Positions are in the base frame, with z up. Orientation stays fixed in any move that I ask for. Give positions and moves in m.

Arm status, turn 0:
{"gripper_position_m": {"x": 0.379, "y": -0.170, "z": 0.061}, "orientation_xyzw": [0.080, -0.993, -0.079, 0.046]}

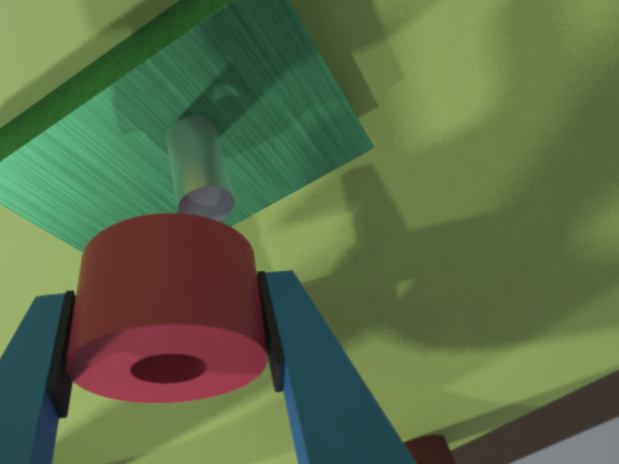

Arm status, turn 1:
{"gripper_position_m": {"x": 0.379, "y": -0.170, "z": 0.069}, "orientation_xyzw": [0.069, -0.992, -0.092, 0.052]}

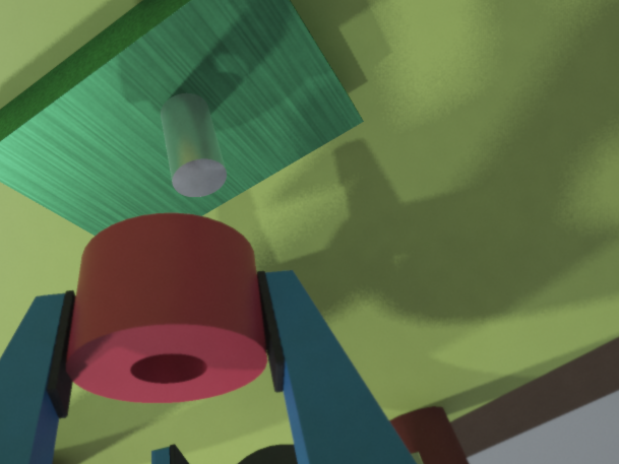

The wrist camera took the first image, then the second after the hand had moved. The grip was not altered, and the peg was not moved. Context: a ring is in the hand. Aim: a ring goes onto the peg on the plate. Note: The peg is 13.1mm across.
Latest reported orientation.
[0.069, -0.992, -0.092, 0.052]
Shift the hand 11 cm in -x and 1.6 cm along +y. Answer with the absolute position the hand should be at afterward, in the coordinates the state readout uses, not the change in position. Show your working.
Now at {"x": 0.379, "y": -0.170, "z": 0.069}
Move by {"x": -0.110, "y": 0.016, "z": 0.000}
x: 0.379 - 0.110 = 0.269
y: -0.170 + 0.016 = -0.154
z: 0.069 + 0.000 = 0.069
Answer: {"x": 0.269, "y": -0.154, "z": 0.069}
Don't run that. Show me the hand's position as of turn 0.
{"x": 0.379, "y": -0.170, "z": 0.061}
